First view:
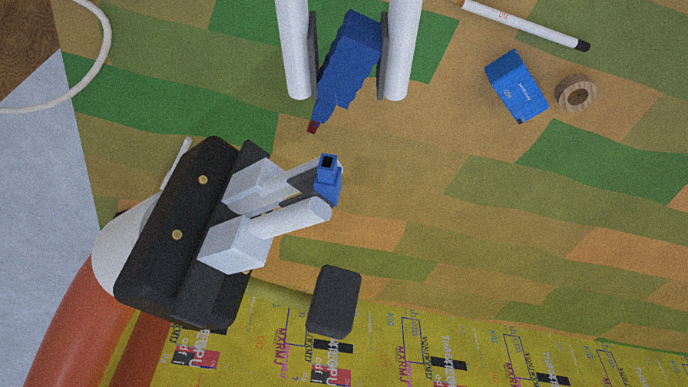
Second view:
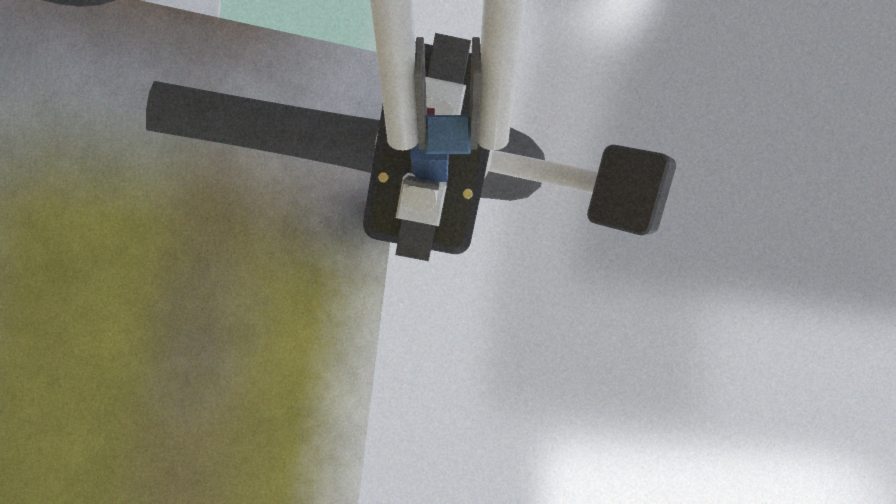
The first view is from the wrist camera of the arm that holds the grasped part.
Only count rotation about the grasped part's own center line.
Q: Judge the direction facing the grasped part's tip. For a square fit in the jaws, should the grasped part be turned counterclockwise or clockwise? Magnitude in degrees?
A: clockwise, 10°
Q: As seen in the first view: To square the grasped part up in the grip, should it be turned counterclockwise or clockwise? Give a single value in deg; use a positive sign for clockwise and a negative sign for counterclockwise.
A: -10
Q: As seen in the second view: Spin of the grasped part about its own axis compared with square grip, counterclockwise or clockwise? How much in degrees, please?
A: counterclockwise, 10°
